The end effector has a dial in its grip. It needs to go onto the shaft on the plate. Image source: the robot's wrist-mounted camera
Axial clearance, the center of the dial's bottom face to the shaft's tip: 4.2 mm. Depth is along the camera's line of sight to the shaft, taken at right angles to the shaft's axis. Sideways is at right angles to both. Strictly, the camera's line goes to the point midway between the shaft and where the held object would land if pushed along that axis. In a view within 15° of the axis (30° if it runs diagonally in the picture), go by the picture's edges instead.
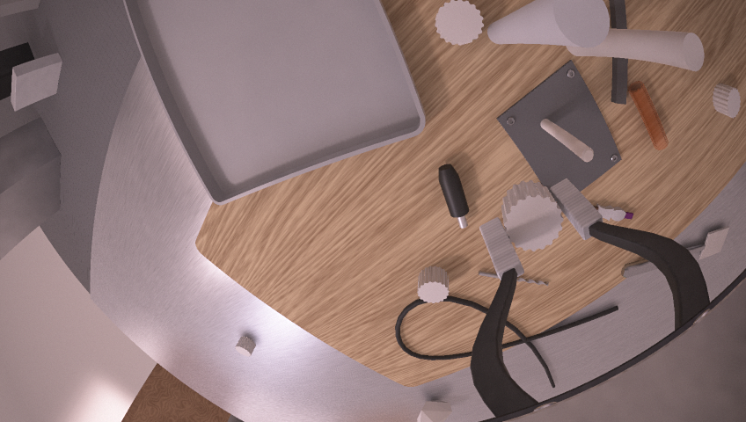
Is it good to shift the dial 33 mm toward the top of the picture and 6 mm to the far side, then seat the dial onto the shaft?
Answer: No. Tilt the dial's tail end 11° to the far side, pivoting on its leading end. Then make that move, and slide it straight on.
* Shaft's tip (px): [588, 155]
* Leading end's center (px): [527, 206]
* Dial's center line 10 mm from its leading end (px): [531, 217]
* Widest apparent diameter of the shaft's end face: 11 px
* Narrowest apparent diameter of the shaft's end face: 9 px
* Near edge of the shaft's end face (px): [585, 151]
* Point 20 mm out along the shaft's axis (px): [613, 176]
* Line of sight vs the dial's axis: 25°
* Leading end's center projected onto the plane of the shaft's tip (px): [524, 201]
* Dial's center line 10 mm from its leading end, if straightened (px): [535, 219]
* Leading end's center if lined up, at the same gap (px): [593, 159]
